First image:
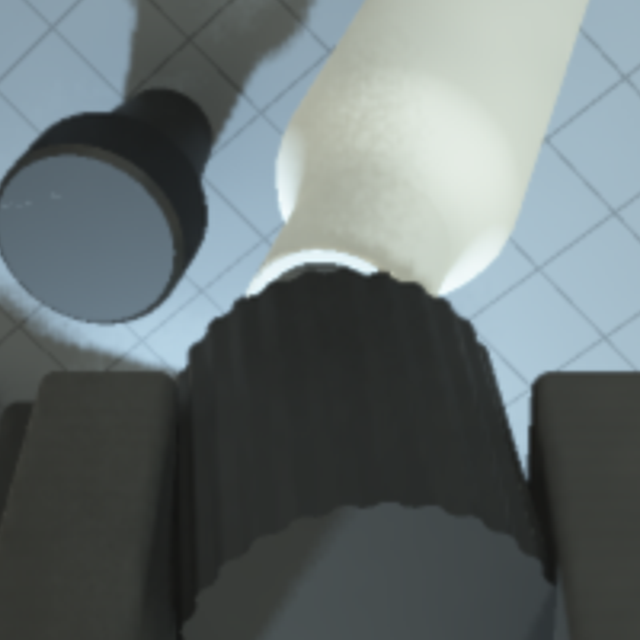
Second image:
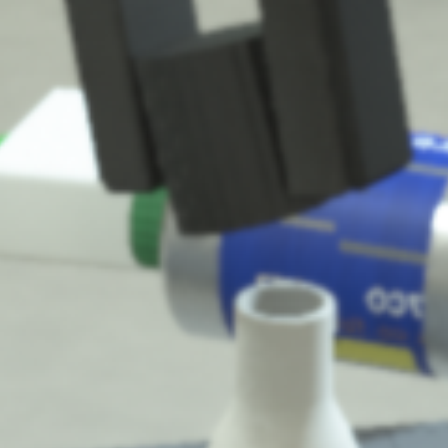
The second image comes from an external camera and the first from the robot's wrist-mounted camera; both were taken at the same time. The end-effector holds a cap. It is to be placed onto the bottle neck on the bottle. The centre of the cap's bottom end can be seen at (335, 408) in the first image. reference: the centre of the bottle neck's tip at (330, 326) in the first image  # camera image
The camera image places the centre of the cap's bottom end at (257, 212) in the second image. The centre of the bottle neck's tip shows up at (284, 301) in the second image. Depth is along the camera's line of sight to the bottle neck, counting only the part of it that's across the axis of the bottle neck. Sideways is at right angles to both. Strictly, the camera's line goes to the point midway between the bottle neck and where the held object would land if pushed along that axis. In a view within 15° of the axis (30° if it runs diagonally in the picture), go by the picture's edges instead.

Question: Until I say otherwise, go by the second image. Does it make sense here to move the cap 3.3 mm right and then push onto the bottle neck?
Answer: Not yet. Tilt the cap's rear end 14.1 degrees right and 12.2 degrees towards the camera, pivoting on its leading end. Then make that move, and push it straight on.
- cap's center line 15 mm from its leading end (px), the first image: (360, 572)
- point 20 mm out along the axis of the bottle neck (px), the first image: (245, 505)
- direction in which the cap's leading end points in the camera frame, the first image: [-0.10, -0.51, 0.85]
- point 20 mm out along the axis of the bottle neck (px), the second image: (286, 146)
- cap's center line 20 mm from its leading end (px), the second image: (217, 50)
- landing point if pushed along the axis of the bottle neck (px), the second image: (256, 299)
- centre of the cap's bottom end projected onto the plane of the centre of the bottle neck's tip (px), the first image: (376, 314)
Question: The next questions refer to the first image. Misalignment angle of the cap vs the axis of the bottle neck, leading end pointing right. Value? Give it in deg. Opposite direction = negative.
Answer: -17.8
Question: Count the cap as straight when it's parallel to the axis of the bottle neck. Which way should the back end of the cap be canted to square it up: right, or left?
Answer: It should be canted left.
